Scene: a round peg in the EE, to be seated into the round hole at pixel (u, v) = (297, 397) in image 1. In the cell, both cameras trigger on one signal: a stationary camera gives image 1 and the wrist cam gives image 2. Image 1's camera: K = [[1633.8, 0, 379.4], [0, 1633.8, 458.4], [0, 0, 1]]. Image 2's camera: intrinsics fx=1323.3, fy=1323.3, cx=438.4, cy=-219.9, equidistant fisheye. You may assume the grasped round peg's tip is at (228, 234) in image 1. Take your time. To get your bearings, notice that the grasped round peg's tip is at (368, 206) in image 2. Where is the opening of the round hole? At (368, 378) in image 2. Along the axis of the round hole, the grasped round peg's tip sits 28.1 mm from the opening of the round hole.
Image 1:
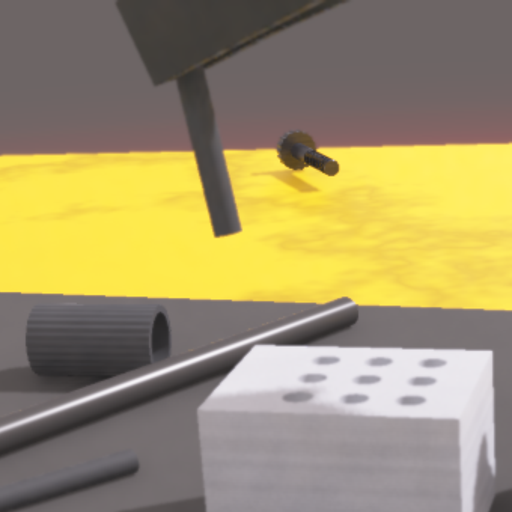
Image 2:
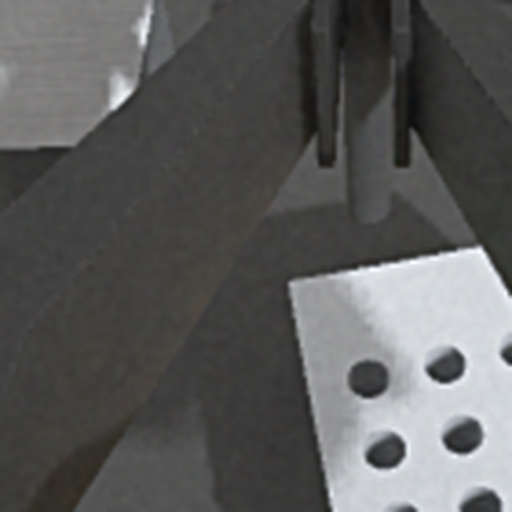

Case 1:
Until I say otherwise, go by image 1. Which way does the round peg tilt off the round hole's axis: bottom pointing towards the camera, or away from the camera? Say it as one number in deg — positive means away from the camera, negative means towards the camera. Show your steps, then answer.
If it were straight, the round peg would be seen about 76° from end-on
It's seen about 83° from end-on
Its top leans 83 - 76 = 7° away from the camera, so its bottom points towards the camera
So: -7

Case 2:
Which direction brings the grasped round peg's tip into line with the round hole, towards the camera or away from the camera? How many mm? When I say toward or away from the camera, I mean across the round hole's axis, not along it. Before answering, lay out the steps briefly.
Image 1: bottom at (228, 234), round hole at (297, 397)
Image 2: bottom at (368, 206), round hole at (368, 378)
Let g be the gap along the axis, d the offset away from image 1's camera, and s the offset to the right in image 1
s ≈ -9.8 mm
In image 1 it looks 28.4 mm out along the axis: 0.94 g + 0.33 d + 0.01 s = 28.4
In image 2 it looks 1.7 mm across the axis (right is positive): 0.92 d + 0.4 s = 1.7
Solving: g = 28.2 mm, d = 6.1 mm
So: towards, 6.1 mm

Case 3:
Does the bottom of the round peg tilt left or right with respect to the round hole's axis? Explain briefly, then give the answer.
Bottom at (228, 234)
20 mm back along its center line: (200, 117)
If it were straight, that would be at (218, 115)
The difference has a component of 18.9 px left
At about 6.04 px/mm, that's 18.9 / 6.04 = 3.1 mm
Its top leans asin(3.1 / 20) = 9° that way, so its bottom points right
So: right
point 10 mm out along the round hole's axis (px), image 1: (294, 342)
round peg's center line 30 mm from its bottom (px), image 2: (367, 22)
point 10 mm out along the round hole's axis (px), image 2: (366, 352)
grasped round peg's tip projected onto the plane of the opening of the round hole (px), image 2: (374, 298)
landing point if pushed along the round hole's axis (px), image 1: (241, 389)
